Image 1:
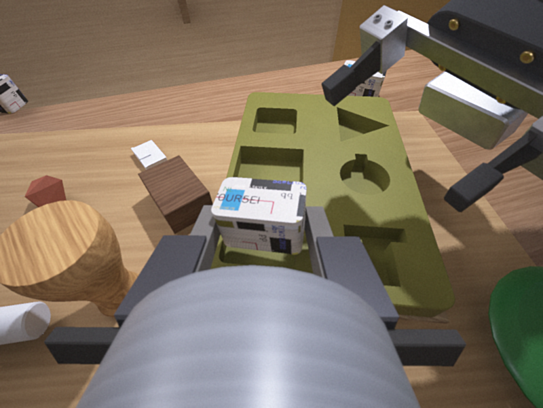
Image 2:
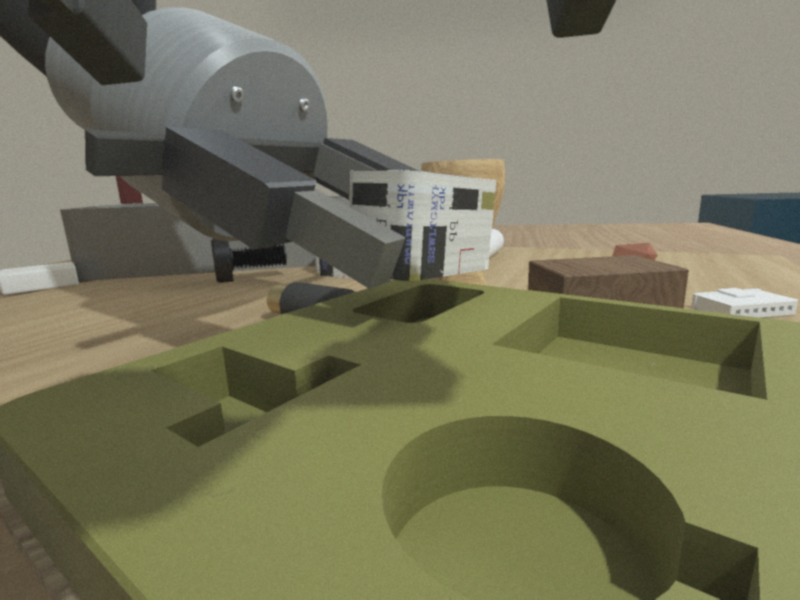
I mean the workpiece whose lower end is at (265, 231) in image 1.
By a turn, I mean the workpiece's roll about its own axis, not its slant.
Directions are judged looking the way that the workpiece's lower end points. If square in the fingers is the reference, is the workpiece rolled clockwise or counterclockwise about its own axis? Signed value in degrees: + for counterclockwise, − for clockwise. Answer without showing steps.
-10
